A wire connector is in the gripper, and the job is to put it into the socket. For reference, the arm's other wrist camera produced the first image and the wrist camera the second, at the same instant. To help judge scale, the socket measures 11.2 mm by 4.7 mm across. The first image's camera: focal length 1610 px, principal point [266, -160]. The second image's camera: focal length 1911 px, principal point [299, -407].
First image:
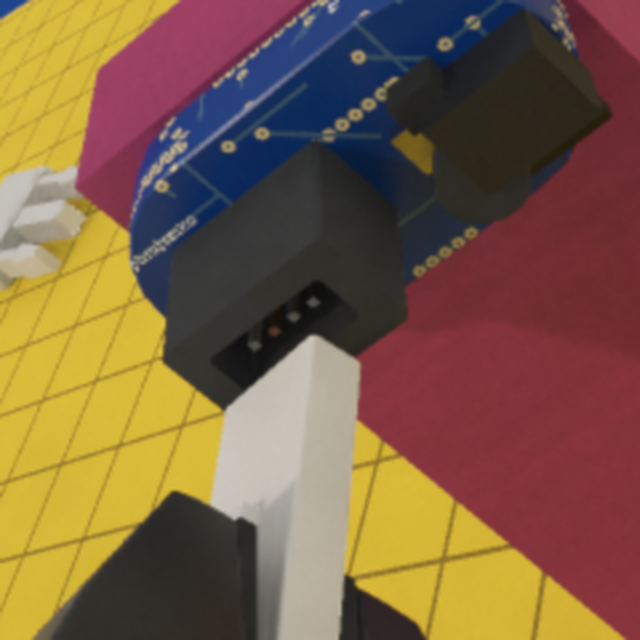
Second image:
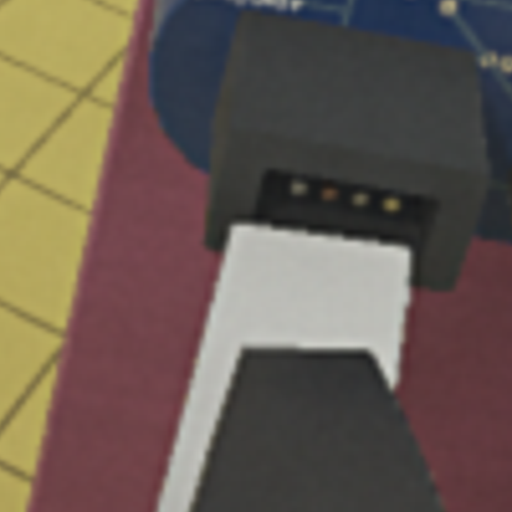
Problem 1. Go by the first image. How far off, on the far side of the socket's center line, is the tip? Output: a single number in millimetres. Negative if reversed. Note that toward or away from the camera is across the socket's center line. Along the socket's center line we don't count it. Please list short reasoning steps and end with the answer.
The first image: tip at [292, 385], socket at [284, 338]
The second image: tip at [320, 261], socket at [345, 212]
Let g be the gap along the axis, d the offset away from the first image's camera, and s the offset to the right in the first image
s ≈ 0.6 mm
In the first image it looks 3.3 mm out along the axis: 0.67 g + 0.75 d = 3.3
In the second image it looks -1.6 mm across the axis (right is positive): -0.83 d + 0.55 s = -1.6
Solving: g = 2.3 mm, d = 2.3 mm
So: 2.3
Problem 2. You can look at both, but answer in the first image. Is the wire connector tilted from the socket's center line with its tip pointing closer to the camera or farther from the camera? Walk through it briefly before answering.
If it were straight, the wire connector would be seen about 43° from end-on
It's seen about 49° from end-on
Its back end leans 49 - 43 = 6° farther from the camera, so its tip points closer to the camera
So: Closer
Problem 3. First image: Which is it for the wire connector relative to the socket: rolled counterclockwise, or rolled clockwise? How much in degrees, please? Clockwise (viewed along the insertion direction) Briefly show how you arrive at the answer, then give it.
Across its tip, its midline runs from [267, 370] to [317, 400]
Matched to the socket, that would run from [271, 367] to [313, 402]
So it's rolled about 9° counterclockwise
So: 9° counterclockwise
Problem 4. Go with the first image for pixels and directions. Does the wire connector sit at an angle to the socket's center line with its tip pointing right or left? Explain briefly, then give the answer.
Tip at [292, 385]
10 mm back along its center line: [278, 501]
If it were straight, that would be at [293, 492]
The difference has a component of 15.1 px left
At about 14.84 px/mm, that's 15.1 / 14.84 = 1.0 mm
Its back end leans asin(1.0 / 10) = 6° that way, so its tip points right
So: Right
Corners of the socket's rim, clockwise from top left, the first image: [207, 360], [317, 277], [362, 315], [251, 396]
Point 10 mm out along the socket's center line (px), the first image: [283, 440]
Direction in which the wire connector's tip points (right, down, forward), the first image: [0.11, -0.49, 0.86]
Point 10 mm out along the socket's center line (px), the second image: [346, 333]
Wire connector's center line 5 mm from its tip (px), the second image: [308, 319]
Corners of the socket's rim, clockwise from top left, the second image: [264, 167], [441, 199], [423, 256], [249, 225]
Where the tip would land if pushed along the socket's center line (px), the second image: [320, 235]
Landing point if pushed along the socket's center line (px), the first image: [292, 362]
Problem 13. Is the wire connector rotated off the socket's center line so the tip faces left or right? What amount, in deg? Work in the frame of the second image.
8° right
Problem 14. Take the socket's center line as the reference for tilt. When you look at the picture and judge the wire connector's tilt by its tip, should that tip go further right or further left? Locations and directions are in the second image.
The tip should go further left.
